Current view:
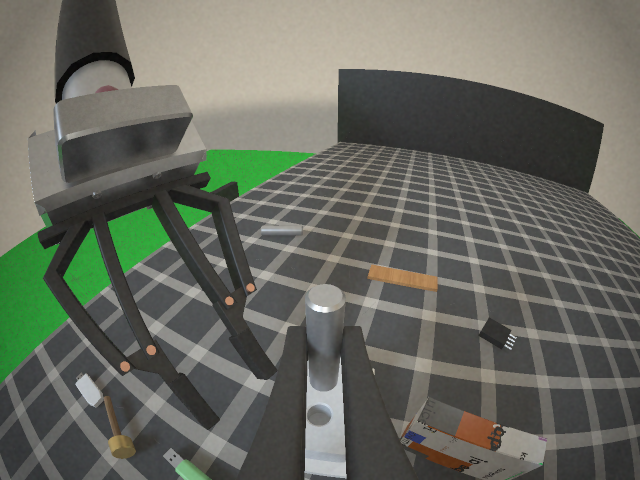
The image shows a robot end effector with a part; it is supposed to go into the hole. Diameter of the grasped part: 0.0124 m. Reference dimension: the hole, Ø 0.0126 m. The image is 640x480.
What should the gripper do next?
Shift the part 1.9 mm to the left and 5.0 mm toward the viewer. Then push it straight in.
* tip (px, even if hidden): [323, 380]
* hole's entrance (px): [319, 414]
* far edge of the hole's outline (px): [319, 403]
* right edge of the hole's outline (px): [331, 414]
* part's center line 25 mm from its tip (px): [324, 348]
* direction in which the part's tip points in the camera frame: [0.00, 0.86, 0.51]
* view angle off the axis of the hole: 21.7°
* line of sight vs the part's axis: 28.9°
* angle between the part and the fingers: 90.1°
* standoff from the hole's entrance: 28.9 mm
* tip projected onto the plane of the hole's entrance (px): [323, 405]
